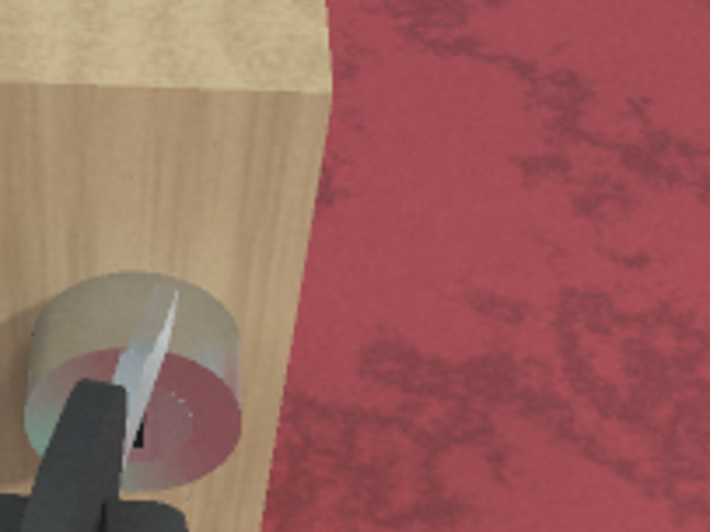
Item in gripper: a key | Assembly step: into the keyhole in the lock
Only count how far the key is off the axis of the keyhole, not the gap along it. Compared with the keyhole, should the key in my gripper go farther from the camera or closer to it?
It should go farther from the camera.
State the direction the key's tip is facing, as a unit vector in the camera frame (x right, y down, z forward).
[0.25, -0.62, 0.74]
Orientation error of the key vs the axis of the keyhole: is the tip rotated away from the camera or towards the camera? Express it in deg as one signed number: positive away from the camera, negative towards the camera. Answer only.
12
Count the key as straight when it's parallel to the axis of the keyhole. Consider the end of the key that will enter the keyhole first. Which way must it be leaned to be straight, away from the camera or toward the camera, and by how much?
Toward the camera, 12°
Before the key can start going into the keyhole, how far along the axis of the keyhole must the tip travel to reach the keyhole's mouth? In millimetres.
3 mm
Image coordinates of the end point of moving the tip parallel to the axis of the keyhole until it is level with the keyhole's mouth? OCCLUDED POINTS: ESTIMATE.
(166, 277)
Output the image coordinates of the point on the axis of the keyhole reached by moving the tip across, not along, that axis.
(131, 441)
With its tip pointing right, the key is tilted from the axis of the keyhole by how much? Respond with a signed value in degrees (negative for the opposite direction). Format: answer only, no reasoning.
11
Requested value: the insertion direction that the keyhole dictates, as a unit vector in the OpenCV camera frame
[0.07, -0.78, 0.62]
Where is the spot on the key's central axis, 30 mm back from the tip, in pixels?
(100, 468)
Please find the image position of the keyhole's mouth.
(132, 424)
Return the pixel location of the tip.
(166, 295)
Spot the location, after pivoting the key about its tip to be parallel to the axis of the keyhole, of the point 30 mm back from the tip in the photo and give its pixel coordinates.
(159, 521)
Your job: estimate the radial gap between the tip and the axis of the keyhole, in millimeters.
24 mm
